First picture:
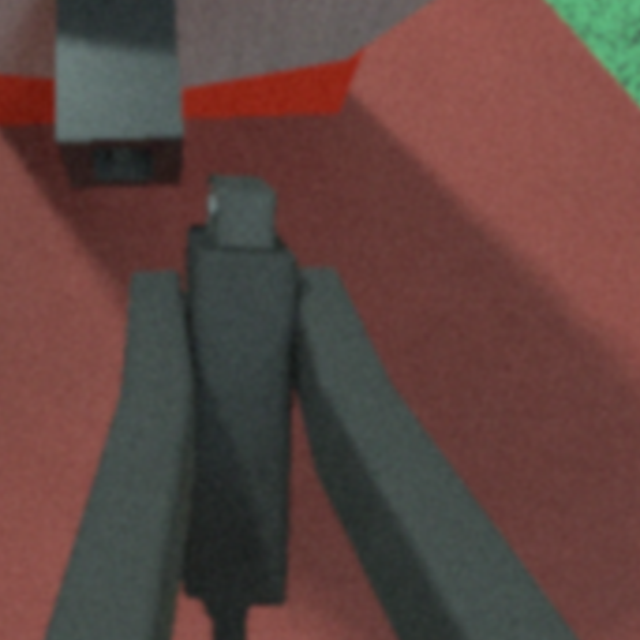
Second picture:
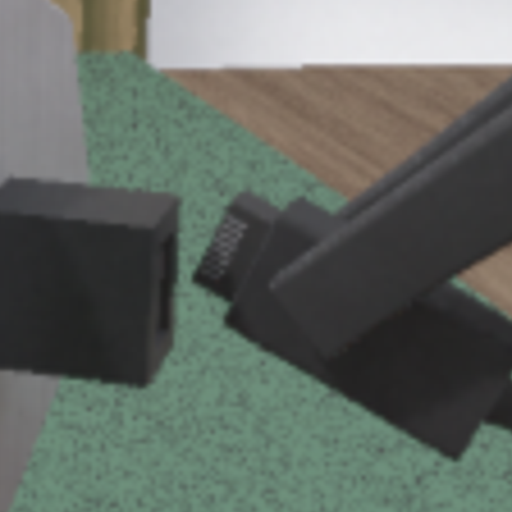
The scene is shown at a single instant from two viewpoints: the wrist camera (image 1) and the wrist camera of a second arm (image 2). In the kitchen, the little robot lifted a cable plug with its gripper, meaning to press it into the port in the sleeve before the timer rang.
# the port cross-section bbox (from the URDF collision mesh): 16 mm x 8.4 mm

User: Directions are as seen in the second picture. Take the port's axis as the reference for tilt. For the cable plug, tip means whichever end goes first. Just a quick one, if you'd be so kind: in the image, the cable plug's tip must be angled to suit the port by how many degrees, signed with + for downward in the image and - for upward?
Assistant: +23°
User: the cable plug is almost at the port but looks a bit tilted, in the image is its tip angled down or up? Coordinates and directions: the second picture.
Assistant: its tip is angled up.
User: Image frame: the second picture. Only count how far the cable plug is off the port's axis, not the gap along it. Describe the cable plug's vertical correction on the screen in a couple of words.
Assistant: Move it down
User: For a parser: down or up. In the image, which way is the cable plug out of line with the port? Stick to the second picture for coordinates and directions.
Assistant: up
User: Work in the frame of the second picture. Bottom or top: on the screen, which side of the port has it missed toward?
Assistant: top
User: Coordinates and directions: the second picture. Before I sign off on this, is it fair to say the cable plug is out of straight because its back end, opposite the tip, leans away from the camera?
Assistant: Yes
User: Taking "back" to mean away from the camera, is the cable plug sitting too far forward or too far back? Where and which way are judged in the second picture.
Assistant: too far back
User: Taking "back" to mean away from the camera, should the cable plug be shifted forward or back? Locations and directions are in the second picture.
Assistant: forward
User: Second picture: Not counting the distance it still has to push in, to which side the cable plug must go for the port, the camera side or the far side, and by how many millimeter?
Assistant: To the camera side, 13.8 mm.
